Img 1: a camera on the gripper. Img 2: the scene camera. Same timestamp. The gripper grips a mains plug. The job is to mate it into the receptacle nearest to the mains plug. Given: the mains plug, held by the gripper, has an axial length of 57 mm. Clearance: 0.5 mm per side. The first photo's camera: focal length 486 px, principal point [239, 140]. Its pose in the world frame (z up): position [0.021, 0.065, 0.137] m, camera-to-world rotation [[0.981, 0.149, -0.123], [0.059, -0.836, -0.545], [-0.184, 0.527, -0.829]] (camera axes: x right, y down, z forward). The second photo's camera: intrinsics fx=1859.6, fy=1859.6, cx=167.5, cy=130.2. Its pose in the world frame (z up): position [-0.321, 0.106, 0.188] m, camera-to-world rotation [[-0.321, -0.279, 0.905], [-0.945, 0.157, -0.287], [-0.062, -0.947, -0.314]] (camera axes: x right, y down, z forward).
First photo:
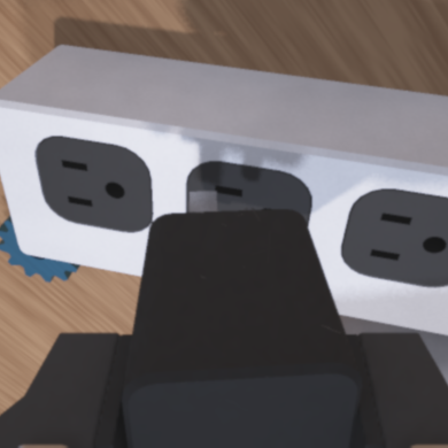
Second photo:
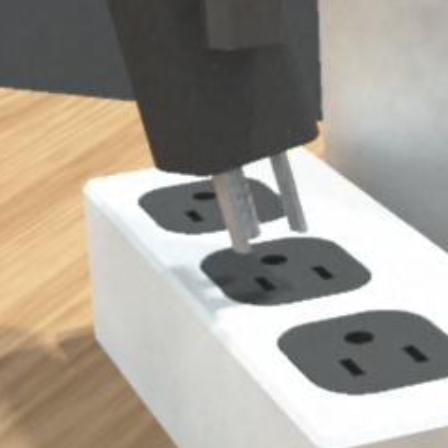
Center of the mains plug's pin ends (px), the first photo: [224, 215]
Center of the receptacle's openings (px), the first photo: [246, 212]
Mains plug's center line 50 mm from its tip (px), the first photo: [240, 398]
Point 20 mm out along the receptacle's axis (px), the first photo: [231, 269]
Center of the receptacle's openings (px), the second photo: [284, 269]
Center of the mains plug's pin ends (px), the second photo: [261, 240]
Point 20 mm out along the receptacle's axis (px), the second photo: [280, 178]
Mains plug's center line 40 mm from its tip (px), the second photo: [206, 49]
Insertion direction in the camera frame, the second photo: [0.06, 0.95, 0.31]
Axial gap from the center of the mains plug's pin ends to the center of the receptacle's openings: 9.2 mm
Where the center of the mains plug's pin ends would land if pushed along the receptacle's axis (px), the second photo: [264, 282]
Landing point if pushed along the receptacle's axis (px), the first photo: [231, 192]

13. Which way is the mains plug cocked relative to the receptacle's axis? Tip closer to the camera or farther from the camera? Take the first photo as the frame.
Farther

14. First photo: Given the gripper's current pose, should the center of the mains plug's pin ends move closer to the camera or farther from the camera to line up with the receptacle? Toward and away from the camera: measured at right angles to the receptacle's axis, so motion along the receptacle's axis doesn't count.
Farther

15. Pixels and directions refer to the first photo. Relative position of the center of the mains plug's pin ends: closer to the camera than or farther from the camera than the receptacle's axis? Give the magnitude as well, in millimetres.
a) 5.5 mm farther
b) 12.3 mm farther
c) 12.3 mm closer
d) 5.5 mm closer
d

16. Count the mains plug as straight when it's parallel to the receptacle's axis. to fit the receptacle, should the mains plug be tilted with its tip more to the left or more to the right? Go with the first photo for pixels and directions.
right

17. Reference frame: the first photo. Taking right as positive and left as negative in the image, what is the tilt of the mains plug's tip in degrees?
-13°
